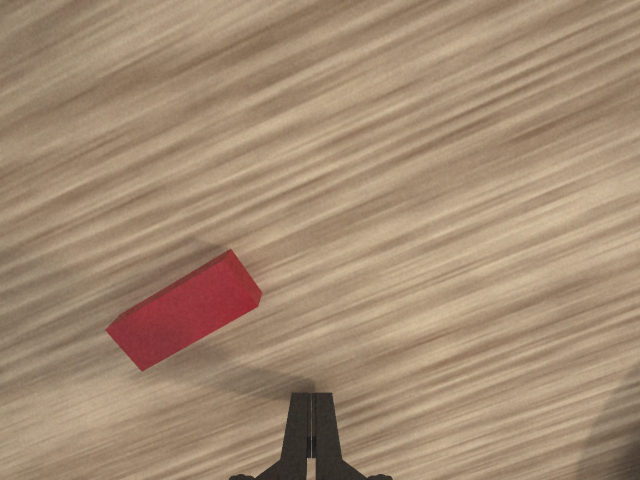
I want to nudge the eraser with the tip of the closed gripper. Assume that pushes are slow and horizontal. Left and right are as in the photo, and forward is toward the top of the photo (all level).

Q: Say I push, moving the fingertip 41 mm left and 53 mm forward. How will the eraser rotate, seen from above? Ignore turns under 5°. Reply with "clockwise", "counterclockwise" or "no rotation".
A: counterclockwise
